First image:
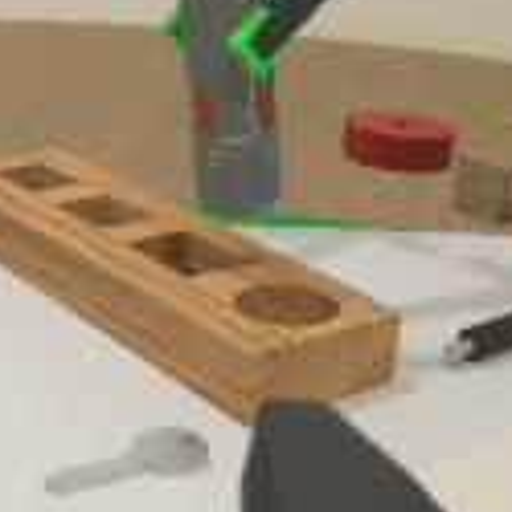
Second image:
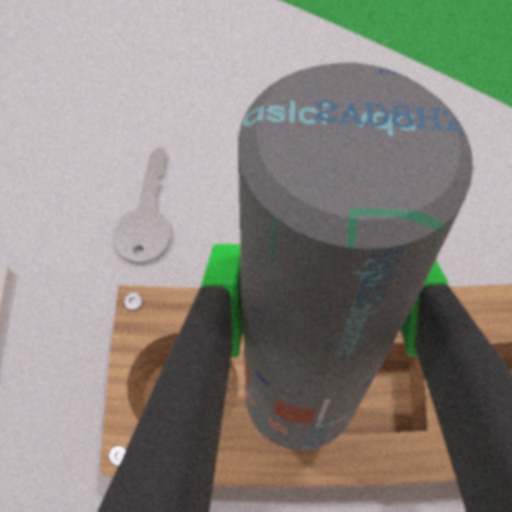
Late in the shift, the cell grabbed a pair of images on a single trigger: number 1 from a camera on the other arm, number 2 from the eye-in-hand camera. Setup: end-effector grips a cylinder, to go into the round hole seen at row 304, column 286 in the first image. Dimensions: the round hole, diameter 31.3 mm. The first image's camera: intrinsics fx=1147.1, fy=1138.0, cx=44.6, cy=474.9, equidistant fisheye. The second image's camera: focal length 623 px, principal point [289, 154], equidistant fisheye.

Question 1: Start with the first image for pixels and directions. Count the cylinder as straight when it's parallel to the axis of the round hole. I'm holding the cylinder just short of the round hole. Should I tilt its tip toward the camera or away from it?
Toward the camera.
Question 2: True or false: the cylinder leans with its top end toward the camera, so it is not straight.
True
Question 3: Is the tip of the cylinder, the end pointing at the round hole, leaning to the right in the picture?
Yes
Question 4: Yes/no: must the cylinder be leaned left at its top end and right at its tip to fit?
no
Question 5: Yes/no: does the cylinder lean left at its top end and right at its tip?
yes
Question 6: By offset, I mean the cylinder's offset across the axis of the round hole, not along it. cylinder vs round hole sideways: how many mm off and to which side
15.9 mm, left
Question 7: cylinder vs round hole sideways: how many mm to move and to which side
15.9 mm, right
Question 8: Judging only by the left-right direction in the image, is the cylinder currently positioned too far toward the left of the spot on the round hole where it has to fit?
Yes
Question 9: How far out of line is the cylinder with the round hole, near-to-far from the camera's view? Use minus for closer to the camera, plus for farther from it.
+28.7 mm
